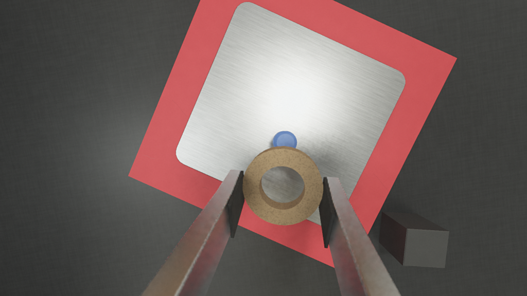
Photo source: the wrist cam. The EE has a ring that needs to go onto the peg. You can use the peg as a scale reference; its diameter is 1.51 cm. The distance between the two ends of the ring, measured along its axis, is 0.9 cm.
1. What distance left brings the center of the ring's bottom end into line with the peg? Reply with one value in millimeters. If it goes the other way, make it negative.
-2.2
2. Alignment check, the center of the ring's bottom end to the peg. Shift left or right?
right
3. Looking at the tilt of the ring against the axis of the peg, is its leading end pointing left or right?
right
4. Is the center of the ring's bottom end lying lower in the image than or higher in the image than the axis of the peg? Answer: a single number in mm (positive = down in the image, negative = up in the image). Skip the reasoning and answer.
24.1
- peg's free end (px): (285, 142)
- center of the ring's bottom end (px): (282, 182)
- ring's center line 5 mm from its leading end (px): (282, 185)
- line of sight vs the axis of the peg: 6 degrees
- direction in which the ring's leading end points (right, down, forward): [0.14, -0.18, 0.97]
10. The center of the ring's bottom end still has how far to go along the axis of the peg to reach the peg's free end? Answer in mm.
Hard to tell when looking along the axis: about 0 to 11 mm. A look from the side would settle it.
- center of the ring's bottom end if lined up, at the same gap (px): (286, 143)
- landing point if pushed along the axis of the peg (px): (281, 180)
